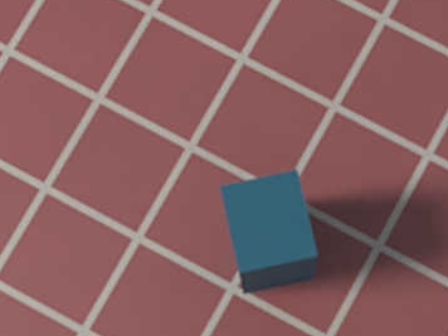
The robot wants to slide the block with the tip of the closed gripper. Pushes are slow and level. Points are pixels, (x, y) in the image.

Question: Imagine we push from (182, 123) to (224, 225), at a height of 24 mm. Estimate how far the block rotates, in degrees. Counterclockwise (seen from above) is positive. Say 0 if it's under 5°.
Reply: 29
